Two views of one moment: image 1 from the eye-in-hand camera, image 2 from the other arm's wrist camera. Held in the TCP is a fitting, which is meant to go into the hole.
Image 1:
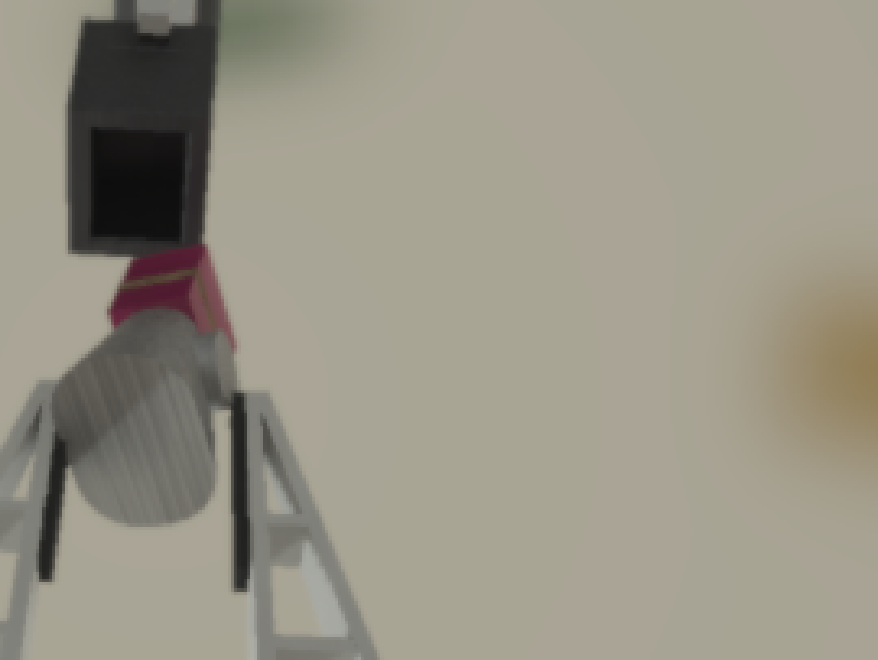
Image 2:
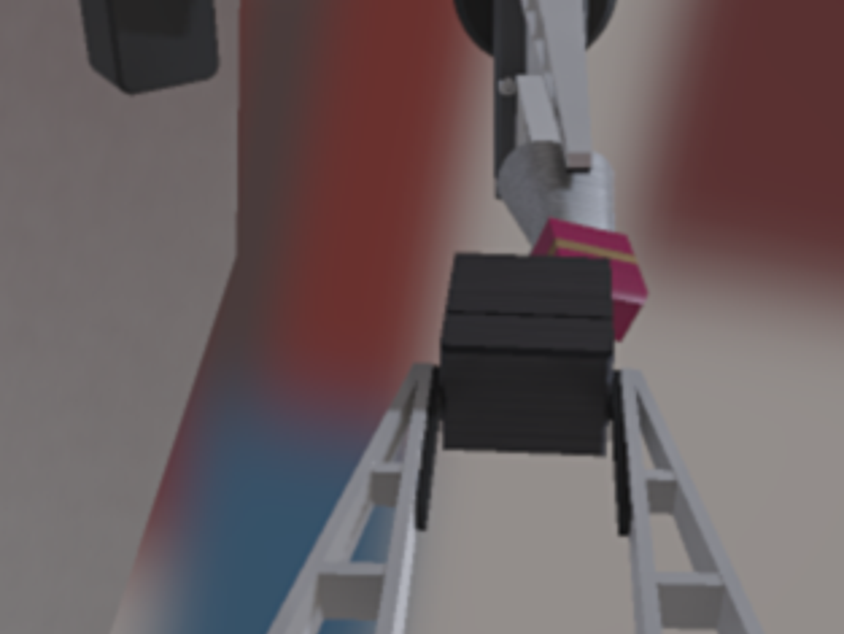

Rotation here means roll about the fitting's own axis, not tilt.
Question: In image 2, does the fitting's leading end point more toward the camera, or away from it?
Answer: toward
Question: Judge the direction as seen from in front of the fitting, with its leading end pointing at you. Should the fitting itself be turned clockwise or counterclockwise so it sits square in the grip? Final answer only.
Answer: counterclockwise
